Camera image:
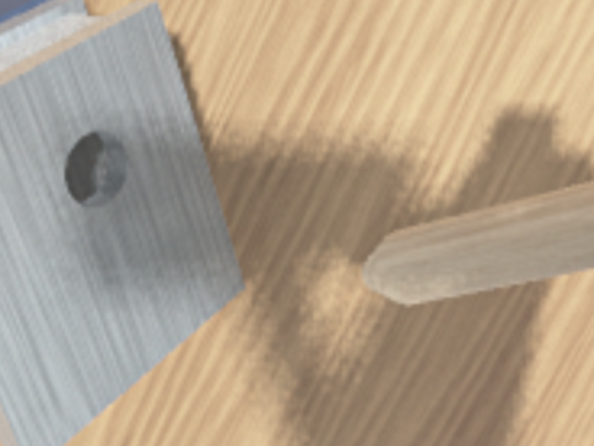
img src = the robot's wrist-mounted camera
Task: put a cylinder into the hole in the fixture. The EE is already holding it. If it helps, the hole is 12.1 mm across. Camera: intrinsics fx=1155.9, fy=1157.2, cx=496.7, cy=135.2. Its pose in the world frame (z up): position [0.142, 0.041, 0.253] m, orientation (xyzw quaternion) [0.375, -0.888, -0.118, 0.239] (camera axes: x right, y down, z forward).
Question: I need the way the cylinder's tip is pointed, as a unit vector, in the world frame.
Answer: [0.01, 0.72, -0.69]
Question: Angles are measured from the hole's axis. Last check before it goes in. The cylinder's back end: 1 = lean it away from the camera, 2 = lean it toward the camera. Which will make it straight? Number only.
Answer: 1
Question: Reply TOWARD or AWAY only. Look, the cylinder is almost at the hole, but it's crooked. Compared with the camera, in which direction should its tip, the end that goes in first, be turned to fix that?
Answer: TOWARD
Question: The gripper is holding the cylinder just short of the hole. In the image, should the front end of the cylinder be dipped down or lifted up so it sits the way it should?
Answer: up
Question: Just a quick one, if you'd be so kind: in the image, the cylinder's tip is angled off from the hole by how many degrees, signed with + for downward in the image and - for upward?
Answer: +17°
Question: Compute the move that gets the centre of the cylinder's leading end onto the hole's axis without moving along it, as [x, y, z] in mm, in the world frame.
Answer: [25.1, -1.4, 9.8]
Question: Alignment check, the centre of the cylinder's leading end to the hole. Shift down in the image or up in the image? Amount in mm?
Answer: 7 mm up
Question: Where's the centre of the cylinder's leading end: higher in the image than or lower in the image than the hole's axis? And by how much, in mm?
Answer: 7 mm lower
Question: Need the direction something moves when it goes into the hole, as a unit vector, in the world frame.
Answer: [0.33, 0.56, -0.76]
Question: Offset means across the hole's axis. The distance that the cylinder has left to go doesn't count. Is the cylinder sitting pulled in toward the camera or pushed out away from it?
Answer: Pushed out away from the camera, 26 mm.
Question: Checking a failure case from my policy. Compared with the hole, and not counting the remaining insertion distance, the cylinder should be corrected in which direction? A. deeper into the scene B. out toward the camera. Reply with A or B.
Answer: B
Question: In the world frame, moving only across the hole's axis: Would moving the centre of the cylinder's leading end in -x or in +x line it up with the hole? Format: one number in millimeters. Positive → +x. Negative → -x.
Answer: 25
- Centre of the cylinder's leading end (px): (373, 274)
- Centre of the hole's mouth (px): (97, 169)
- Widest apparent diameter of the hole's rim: 78 px
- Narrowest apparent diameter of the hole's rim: 61 px
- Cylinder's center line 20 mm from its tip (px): (467, 253)
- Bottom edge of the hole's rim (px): (87, 207)
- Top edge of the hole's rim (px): (106, 131)
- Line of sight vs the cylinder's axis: 45°
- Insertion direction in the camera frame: [-0.86, -0.11, 0.50]
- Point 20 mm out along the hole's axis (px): (189, 186)
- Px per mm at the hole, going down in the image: 6.4
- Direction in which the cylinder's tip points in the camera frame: [-0.76, 0.23, 0.61]
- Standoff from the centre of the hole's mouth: 37 mm
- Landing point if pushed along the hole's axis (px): (201, 237)
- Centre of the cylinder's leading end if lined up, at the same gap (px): (279, 203)
